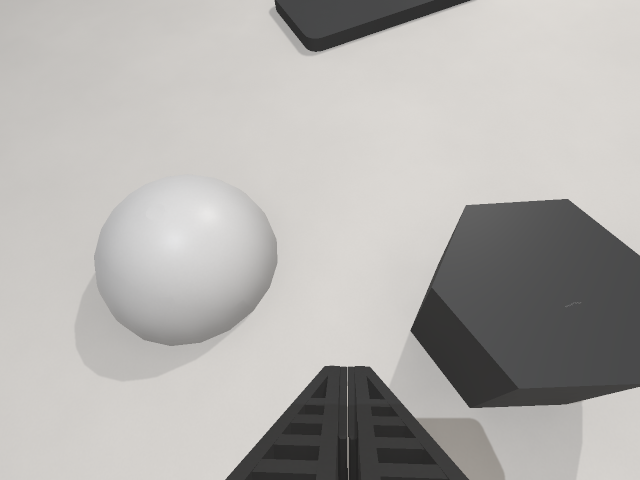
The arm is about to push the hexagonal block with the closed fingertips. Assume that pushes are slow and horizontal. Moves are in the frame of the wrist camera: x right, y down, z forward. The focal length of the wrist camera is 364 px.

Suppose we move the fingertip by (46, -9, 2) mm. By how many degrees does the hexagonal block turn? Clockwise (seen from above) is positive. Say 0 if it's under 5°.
-17

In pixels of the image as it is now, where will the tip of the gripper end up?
(504, 360)

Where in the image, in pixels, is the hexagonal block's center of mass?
(516, 307)

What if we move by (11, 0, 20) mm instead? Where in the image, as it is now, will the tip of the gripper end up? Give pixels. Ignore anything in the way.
(374, 368)

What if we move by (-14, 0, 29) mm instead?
(303, 360)
